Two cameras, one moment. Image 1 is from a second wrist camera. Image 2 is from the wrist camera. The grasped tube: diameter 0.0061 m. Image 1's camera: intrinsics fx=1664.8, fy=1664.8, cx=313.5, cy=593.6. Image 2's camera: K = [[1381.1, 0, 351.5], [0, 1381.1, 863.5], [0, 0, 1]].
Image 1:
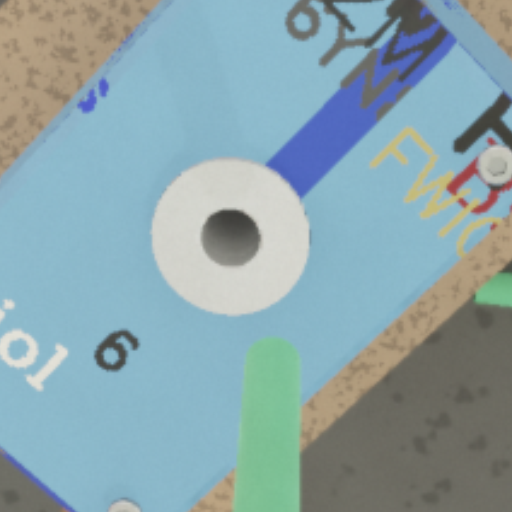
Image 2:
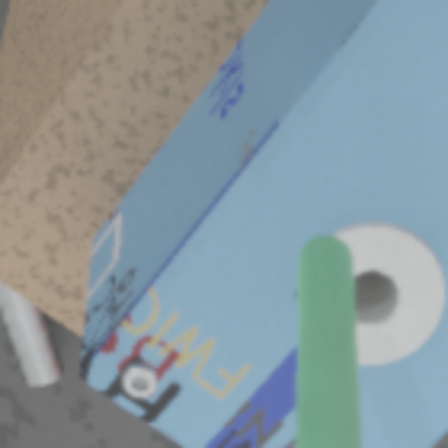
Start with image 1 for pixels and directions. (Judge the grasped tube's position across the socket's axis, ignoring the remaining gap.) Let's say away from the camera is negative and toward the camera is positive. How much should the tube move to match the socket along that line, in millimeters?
+9 mm
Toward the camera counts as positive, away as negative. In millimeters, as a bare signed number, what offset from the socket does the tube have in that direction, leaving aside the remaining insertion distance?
-9
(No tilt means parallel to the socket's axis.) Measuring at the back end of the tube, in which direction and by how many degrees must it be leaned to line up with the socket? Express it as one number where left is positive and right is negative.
+3°
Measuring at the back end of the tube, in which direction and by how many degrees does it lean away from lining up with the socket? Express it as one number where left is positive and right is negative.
-3°
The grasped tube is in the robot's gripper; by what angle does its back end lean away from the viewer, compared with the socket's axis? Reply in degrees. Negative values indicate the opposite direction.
2
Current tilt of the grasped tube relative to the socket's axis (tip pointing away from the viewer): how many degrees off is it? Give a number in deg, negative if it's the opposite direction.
-2
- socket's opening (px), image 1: (230, 239)
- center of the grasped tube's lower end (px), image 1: (272, 362)
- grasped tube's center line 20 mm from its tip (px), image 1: (269, 443)
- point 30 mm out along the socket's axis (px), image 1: (204, 332)
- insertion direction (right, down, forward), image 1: [0.04, -0.48, 0.88]
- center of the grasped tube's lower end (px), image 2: (325, 262)
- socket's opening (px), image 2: (371, 299)
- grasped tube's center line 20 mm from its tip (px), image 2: (327, 361)
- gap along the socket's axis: 10 mm
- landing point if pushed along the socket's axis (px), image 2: (320, 215)
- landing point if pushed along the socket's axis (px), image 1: (277, 330)
